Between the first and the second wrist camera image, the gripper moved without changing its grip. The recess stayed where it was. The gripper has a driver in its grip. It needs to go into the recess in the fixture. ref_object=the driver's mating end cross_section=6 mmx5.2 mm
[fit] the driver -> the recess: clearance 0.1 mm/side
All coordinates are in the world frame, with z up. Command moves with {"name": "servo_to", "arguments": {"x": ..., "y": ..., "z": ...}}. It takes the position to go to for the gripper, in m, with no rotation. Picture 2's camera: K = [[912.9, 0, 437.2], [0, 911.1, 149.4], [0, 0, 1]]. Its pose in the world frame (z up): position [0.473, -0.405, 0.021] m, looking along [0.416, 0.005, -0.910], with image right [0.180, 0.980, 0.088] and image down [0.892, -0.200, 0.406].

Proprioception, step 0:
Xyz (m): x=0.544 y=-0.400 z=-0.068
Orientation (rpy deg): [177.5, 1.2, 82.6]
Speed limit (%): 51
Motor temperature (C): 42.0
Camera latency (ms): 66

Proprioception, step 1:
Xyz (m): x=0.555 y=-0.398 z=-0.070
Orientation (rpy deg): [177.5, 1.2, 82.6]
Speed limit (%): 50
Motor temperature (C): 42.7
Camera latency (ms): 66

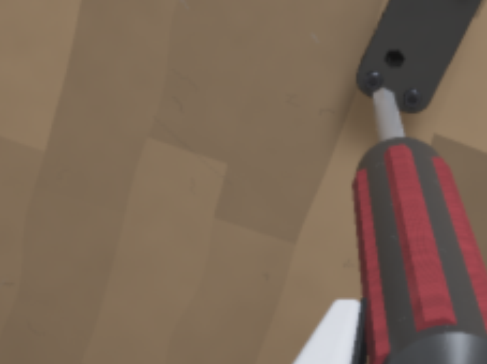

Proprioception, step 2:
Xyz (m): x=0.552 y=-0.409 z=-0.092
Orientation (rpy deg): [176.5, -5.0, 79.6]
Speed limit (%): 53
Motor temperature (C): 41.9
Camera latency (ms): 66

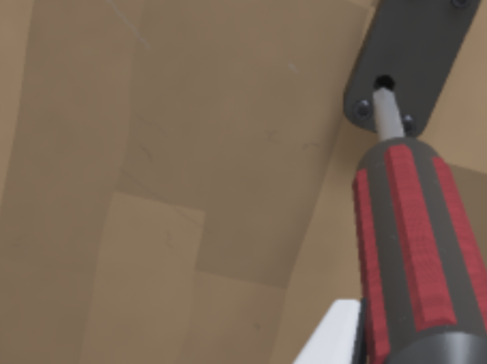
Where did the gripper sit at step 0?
x=0.544 y=-0.400 z=-0.068
